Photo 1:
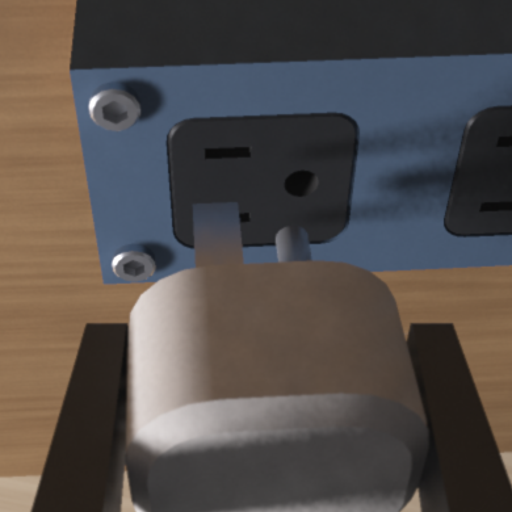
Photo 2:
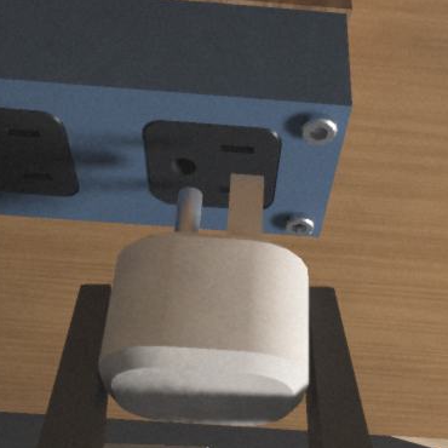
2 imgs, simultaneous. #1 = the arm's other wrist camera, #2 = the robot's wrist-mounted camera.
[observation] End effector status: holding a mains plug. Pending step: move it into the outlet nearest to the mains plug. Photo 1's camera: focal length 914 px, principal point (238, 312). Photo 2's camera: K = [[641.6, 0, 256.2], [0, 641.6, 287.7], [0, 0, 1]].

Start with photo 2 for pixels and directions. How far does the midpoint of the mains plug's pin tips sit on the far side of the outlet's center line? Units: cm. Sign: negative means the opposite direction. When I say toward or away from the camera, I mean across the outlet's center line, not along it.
-0.24
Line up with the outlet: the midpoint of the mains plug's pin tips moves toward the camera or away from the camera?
Away
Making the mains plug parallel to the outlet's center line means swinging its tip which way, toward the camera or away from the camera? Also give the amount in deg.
Away, 1.4°
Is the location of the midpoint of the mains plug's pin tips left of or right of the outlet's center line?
Right
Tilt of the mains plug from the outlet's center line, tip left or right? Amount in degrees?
Left, 0.1°
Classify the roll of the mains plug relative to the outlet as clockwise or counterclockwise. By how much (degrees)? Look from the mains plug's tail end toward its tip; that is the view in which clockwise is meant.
0.0°
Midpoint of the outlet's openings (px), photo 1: (262, 185)
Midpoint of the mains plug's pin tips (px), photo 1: (251, 237)
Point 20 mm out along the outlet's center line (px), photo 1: (274, 281)
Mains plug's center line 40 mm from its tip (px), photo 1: (276, 469)
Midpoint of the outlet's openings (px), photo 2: (211, 168)
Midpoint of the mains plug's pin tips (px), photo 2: (220, 195)
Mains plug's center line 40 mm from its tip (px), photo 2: (204, 381)
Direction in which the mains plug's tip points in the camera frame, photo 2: [0.04, -0.86, 0.51]
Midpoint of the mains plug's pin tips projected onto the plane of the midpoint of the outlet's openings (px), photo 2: (223, 162)
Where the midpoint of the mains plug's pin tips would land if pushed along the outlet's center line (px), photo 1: (246, 197)
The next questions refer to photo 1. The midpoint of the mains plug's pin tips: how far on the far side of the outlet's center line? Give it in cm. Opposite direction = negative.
0.20
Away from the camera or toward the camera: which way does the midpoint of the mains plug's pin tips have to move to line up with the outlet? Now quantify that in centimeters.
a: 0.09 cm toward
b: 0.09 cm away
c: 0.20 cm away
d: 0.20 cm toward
d
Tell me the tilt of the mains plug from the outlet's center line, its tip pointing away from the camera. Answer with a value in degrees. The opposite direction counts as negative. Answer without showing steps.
1.4
